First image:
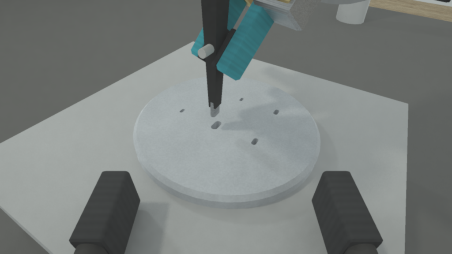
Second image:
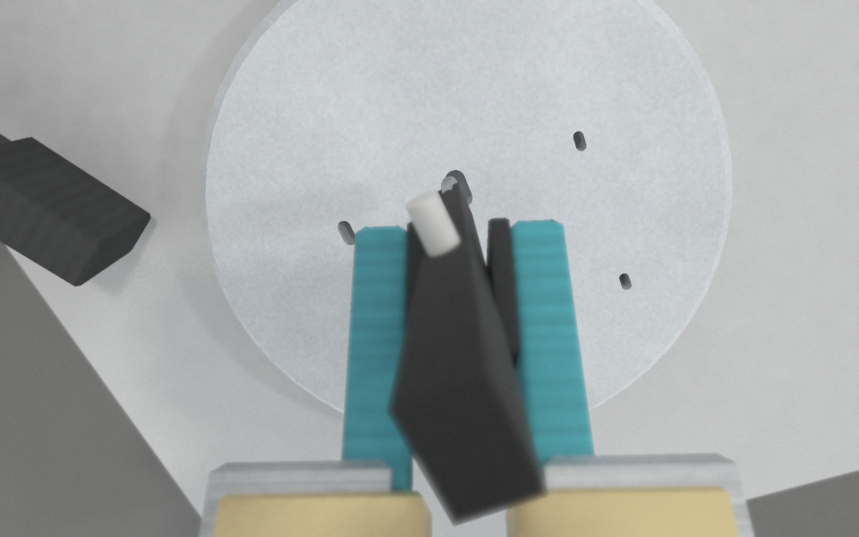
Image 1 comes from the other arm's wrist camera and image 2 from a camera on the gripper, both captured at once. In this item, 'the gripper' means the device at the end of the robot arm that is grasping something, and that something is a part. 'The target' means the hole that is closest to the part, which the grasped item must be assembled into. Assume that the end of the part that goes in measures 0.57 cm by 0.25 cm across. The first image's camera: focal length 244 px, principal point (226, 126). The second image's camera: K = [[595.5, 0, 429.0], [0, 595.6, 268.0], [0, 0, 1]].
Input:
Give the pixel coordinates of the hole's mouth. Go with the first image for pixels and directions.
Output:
(216, 125)
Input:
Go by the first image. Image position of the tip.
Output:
(215, 113)
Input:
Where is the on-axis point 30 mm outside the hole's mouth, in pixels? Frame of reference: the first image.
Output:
(217, 67)
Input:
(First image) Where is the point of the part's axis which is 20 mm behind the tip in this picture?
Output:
(215, 73)
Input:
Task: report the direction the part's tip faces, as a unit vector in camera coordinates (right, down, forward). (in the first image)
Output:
[-0.03, 0.77, 0.64]
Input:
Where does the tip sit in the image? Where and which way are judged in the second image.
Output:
(453, 193)
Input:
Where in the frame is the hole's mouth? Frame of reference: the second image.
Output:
(458, 189)
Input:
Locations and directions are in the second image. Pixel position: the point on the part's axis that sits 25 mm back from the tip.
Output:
(457, 254)
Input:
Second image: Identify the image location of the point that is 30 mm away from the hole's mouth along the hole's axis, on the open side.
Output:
(459, 255)
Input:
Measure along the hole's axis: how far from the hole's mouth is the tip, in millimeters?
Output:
7.9 mm
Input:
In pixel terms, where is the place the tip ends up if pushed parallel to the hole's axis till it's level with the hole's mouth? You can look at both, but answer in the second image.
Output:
(454, 180)
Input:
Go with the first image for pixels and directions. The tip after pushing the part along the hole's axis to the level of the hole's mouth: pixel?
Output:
(214, 127)
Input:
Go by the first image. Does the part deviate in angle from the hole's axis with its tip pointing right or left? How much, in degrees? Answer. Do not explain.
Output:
1° right
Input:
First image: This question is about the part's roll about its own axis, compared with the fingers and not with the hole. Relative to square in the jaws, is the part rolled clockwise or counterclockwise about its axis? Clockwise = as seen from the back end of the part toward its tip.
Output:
counterclockwise
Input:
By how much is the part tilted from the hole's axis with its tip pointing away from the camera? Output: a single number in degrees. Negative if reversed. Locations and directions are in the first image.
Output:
-1
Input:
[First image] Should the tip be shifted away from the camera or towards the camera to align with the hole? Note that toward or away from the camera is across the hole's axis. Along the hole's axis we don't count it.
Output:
away
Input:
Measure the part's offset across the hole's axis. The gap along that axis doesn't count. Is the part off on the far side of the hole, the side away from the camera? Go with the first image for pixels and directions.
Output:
No
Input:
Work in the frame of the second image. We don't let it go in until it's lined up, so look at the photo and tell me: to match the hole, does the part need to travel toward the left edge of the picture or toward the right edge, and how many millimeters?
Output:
Toward the right edge, 0.8 mm
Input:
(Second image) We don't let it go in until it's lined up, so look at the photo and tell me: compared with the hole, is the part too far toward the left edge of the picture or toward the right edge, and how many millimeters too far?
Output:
Toward the left edge, 0.8 mm
